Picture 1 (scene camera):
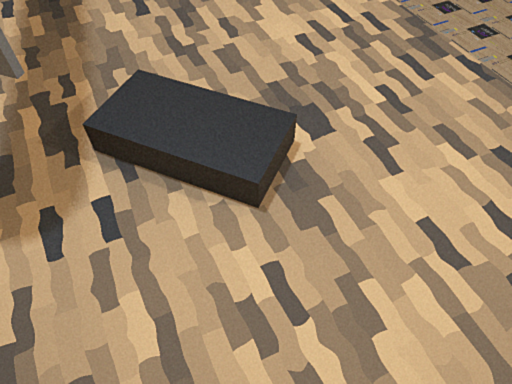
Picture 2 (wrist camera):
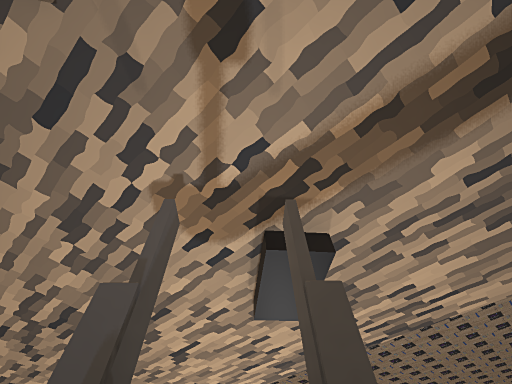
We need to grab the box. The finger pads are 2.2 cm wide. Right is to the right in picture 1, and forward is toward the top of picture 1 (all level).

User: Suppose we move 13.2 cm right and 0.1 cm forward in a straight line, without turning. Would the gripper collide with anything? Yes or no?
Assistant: No
